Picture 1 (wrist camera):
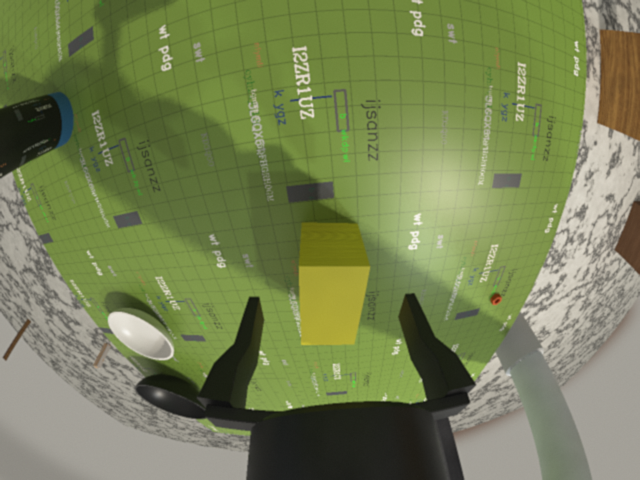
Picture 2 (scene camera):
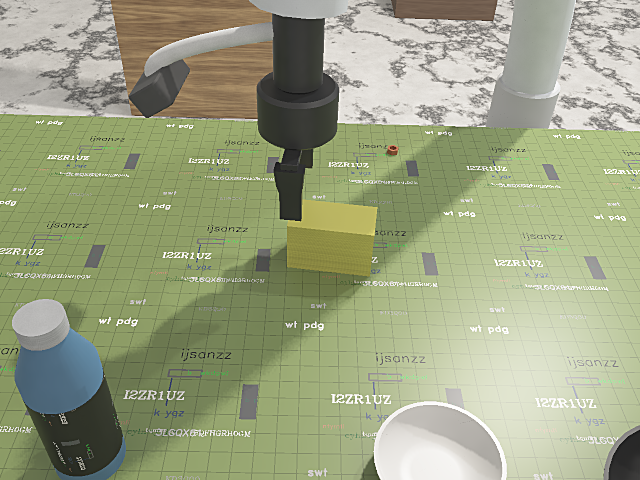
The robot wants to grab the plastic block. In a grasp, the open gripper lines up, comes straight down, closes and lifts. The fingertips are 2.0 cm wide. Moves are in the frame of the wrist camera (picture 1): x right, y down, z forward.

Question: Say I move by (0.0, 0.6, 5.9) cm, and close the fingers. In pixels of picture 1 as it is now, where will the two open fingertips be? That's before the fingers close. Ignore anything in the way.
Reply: (279, 296) and (378, 294)

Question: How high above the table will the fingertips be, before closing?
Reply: 3.6 cm

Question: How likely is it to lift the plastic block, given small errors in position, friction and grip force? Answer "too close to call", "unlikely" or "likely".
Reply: likely
